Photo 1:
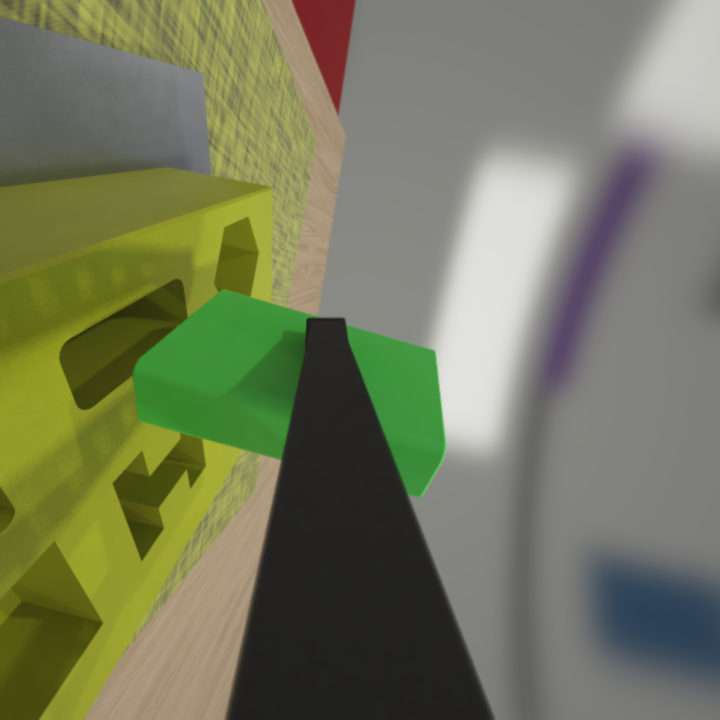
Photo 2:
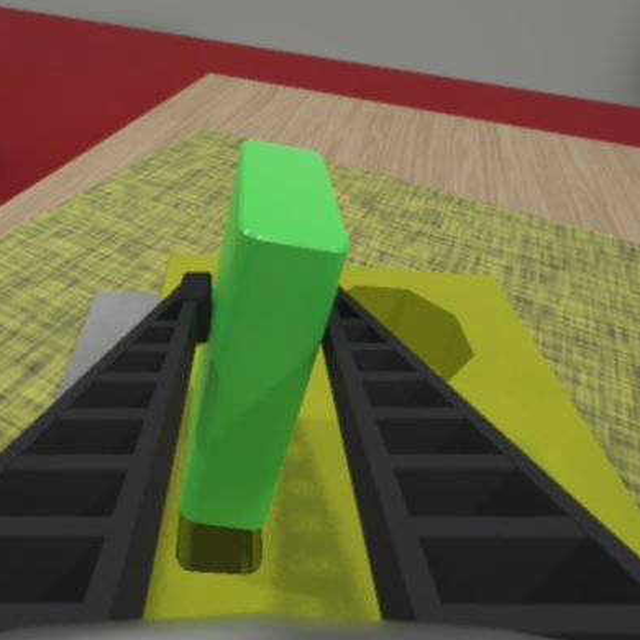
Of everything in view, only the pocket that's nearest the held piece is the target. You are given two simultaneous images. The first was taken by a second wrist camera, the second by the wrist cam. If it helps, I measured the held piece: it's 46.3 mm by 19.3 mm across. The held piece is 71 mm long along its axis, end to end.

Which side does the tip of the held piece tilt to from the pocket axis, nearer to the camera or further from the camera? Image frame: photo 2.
nearer

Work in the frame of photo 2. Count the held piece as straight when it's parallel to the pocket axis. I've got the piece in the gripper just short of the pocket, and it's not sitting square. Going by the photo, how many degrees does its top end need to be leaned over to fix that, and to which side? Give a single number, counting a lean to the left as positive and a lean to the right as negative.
6°

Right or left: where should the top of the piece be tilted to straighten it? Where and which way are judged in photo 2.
left

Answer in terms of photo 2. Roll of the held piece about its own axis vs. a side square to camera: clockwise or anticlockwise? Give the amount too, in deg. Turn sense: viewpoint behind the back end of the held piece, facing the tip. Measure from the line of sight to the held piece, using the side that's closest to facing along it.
9° anticlockwise
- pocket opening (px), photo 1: (138, 335)
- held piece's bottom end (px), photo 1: (187, 346)
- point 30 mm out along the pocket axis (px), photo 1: (240, 357)
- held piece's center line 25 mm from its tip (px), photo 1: (274, 371)
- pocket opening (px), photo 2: (222, 478)
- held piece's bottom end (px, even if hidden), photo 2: (226, 439)
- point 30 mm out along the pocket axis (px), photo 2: (230, 393)
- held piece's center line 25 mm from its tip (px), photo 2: (245, 361)
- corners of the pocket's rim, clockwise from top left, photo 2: (192, 405), (260, 409), (262, 576), (173, 570)
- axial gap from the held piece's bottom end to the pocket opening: 14.5 mm
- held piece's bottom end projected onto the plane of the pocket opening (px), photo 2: (222, 478)
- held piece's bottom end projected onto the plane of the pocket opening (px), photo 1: (138, 335)

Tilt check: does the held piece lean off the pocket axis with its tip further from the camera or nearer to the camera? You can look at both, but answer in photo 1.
nearer

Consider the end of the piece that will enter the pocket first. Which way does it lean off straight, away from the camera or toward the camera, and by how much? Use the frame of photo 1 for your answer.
Toward the camera, 6°
